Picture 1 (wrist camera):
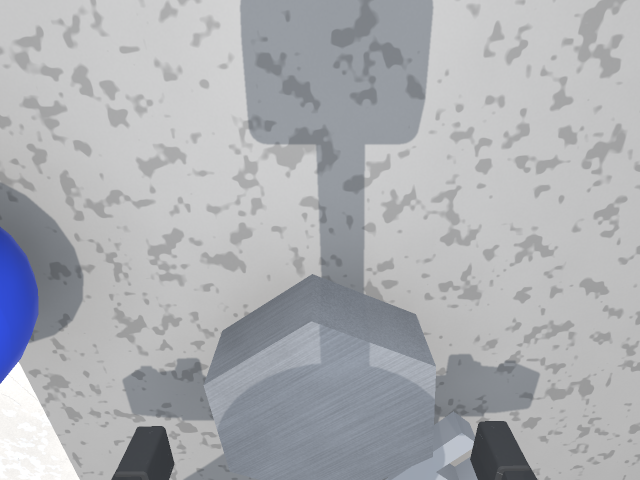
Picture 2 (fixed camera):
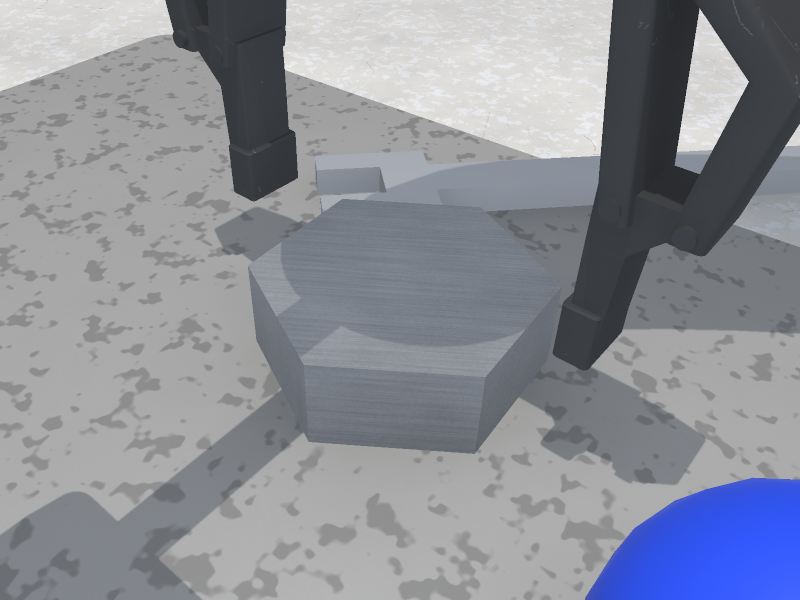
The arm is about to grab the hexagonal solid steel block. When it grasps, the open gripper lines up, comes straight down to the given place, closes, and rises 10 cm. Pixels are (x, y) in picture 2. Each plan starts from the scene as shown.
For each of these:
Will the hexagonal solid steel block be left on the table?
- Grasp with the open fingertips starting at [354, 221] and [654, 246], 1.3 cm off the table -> Yes.
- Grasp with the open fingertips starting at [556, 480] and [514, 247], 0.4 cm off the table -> Yes.
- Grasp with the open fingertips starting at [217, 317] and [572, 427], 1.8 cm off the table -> Yes.
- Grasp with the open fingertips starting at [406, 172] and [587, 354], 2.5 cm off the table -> Yes.
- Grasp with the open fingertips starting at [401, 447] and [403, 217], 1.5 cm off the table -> No.
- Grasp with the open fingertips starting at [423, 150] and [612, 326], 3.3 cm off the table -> Yes.
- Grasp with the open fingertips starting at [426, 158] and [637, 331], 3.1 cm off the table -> Yes.
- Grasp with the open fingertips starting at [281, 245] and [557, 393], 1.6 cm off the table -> No.
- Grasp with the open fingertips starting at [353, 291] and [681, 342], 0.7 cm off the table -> Yes.
